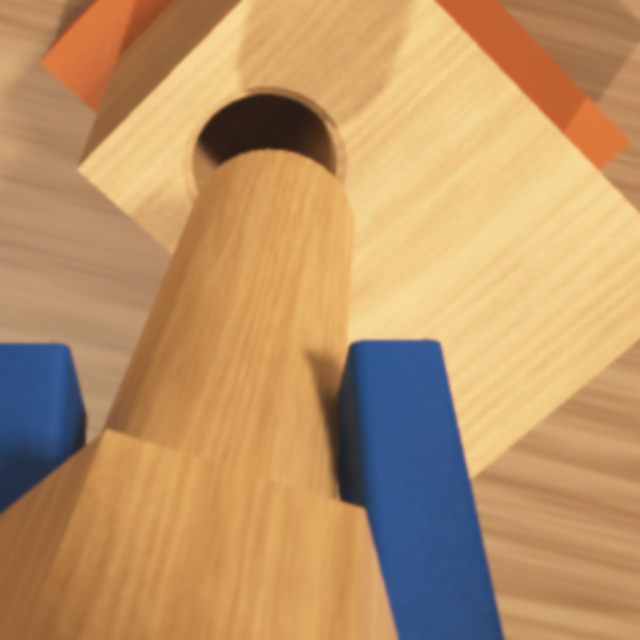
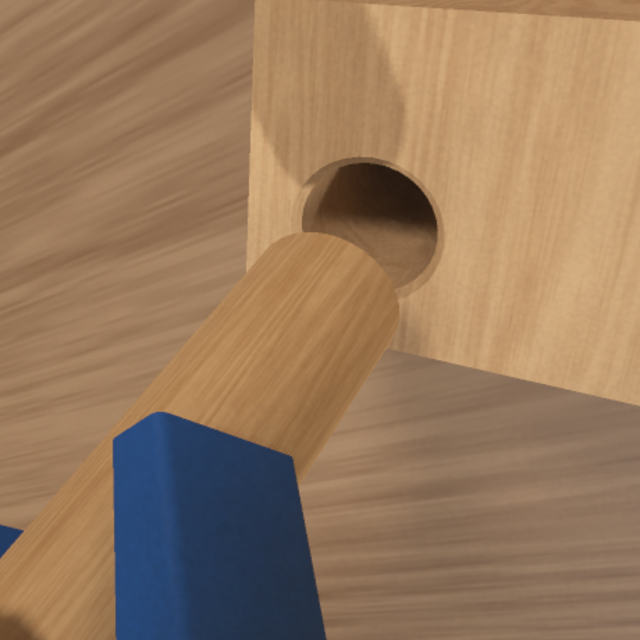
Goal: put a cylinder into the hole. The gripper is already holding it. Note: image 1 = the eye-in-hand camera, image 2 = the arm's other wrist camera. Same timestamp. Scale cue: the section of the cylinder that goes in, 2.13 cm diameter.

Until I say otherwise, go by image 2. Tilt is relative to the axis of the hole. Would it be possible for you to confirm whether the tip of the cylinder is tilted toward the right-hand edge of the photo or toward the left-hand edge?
It is tilted toward the right-hand edge.
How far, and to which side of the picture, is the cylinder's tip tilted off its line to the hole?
2.6° to the right
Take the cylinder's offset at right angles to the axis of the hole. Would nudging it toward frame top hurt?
No
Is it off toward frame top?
No
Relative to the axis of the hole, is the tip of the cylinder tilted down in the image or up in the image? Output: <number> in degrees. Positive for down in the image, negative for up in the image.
-9.0
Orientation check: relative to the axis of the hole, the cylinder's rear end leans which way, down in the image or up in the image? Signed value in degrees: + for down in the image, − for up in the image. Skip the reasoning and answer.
+9.0
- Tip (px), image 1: [272, 226]
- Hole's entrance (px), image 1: [264, 167]
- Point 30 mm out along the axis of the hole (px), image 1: [277, 237]
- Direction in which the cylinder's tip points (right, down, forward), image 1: [0.14, -0.39, 0.91]
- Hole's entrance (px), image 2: [364, 232]
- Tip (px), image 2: [324, 298]
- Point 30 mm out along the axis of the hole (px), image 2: [293, 316]
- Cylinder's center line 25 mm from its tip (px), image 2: [243, 408]
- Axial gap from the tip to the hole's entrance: 21 mm
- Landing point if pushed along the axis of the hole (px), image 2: [371, 241]
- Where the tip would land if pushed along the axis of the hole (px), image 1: [264, 178]
